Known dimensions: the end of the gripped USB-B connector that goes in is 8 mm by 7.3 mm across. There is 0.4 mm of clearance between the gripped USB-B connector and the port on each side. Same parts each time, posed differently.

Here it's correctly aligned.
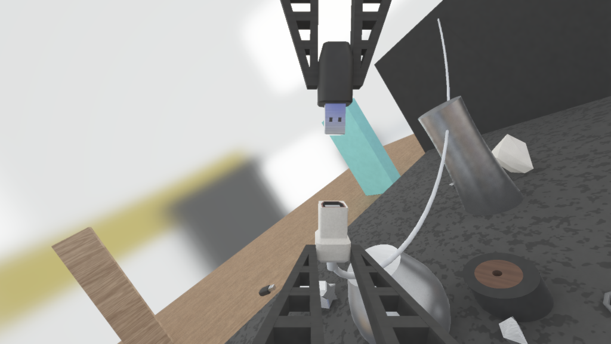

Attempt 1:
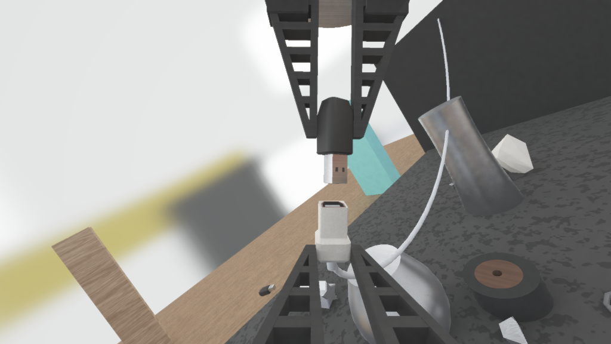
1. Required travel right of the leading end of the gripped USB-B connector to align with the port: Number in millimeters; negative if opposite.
0
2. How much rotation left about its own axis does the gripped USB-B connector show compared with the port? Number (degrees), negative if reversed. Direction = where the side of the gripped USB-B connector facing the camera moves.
-31
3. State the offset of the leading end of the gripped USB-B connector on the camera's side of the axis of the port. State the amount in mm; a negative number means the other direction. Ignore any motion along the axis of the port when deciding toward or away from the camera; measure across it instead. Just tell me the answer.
2
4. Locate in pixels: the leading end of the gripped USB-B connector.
(334, 183)
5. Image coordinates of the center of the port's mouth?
(332, 204)
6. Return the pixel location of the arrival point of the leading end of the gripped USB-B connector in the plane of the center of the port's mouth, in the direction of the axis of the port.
(333, 205)
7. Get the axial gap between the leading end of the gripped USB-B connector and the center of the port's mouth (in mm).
10

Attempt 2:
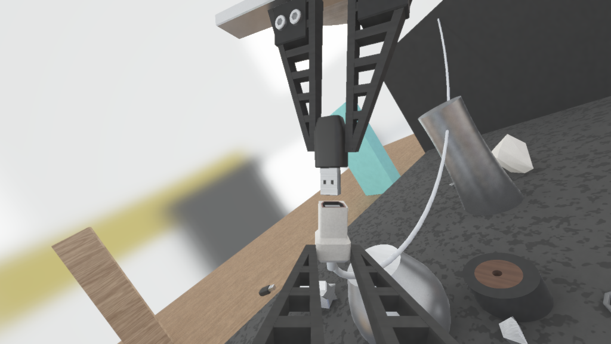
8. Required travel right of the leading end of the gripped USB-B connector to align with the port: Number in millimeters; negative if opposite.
0
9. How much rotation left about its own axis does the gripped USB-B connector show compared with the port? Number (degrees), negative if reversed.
30
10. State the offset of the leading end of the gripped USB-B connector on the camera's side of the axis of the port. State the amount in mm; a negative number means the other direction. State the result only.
-4
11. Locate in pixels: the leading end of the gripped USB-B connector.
(331, 194)
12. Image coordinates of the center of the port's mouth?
(332, 204)
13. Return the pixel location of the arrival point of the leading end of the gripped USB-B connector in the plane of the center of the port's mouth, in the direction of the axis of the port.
(331, 201)
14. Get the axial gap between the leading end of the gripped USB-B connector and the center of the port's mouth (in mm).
3

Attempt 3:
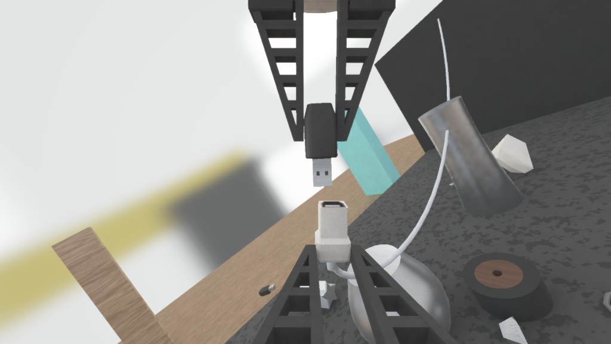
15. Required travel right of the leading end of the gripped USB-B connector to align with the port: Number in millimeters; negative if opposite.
5
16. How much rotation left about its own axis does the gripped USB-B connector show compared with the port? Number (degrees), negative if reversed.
0
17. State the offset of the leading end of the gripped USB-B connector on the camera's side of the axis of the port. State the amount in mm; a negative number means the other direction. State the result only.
-1
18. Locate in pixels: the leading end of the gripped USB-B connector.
(322, 185)
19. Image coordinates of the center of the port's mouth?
(332, 204)
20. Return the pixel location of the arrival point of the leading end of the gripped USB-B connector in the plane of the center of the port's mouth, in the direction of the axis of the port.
(321, 203)
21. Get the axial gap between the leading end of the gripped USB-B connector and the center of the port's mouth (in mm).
8

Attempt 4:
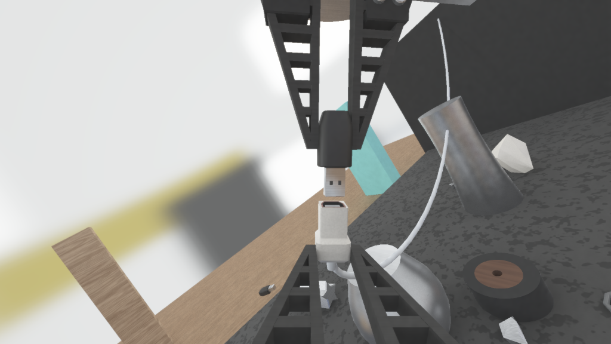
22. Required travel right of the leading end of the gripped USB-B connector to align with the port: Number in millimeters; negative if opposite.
0
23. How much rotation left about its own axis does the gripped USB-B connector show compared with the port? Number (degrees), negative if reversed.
-6
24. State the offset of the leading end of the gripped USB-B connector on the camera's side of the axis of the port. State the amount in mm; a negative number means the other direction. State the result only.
2
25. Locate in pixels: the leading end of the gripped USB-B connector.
(333, 195)
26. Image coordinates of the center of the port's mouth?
(332, 204)
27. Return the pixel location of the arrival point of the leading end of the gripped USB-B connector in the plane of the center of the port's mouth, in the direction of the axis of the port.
(332, 205)
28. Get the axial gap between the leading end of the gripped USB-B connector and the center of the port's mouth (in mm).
4

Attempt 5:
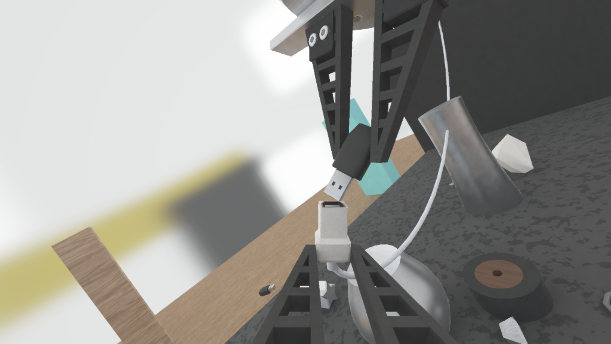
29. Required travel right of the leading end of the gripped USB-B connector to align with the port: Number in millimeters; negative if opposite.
0
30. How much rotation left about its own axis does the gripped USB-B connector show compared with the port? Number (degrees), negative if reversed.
29
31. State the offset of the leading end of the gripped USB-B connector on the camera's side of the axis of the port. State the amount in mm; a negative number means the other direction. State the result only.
-5
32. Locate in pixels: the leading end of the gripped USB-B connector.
(333, 197)
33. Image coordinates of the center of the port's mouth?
(332, 204)
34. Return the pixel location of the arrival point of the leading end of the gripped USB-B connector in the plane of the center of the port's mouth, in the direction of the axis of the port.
(333, 201)
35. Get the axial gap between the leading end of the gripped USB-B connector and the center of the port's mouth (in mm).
2

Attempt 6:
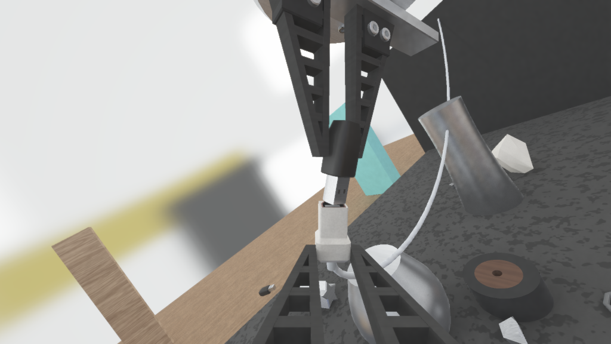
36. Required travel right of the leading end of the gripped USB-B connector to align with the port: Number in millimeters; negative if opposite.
0
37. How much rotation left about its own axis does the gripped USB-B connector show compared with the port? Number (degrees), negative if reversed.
-40
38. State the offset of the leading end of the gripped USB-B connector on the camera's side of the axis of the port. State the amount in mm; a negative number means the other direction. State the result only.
0
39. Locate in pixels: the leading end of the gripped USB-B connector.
(333, 202)
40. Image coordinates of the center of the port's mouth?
(332, 204)
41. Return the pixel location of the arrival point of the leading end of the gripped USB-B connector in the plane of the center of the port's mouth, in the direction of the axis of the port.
(333, 204)
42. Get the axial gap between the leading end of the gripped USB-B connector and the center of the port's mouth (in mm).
1

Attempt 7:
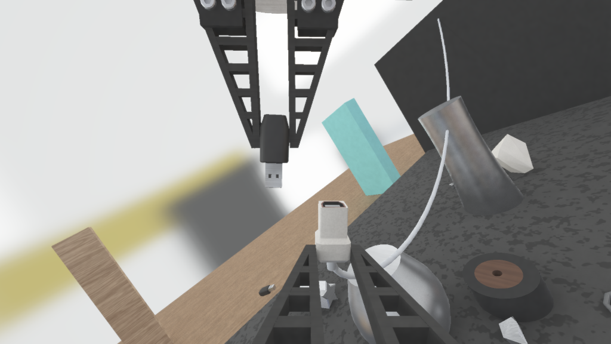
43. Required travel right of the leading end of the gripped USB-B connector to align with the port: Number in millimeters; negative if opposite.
27
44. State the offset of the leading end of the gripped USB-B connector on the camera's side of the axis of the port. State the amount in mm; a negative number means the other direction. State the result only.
-14
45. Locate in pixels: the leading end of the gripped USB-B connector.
(274, 186)
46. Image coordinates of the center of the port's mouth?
(332, 204)
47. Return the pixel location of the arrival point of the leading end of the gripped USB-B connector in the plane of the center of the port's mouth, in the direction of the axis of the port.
(274, 196)
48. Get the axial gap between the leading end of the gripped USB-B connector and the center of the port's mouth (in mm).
5
